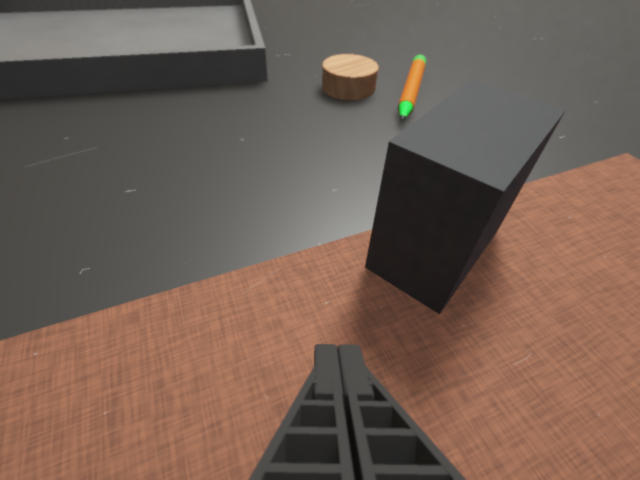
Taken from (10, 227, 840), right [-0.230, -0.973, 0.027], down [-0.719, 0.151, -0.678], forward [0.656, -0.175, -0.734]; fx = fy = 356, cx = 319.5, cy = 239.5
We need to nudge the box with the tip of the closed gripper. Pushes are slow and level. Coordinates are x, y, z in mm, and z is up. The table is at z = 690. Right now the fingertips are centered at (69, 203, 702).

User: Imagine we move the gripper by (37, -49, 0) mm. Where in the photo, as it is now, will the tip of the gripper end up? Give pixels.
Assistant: (412, 265)

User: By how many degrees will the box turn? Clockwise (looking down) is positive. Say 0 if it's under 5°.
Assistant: 0
